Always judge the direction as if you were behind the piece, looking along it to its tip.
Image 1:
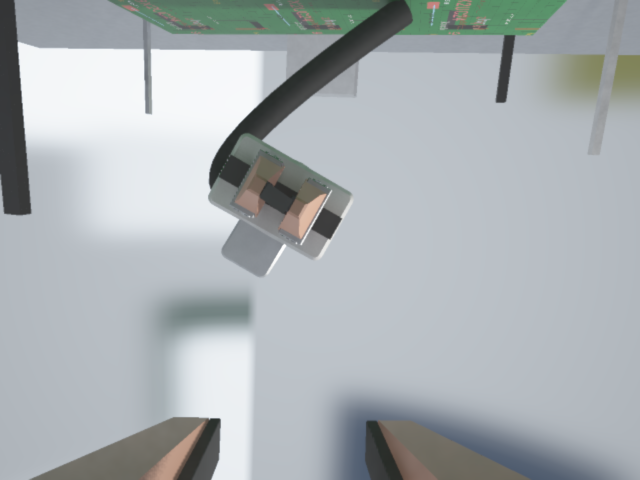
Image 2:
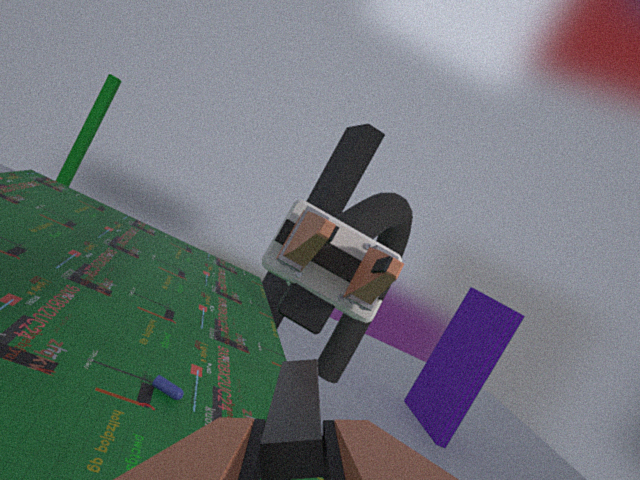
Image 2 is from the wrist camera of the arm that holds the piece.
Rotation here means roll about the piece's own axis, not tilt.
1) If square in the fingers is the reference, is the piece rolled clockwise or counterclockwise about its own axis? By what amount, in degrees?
Counterclockwise, 6°
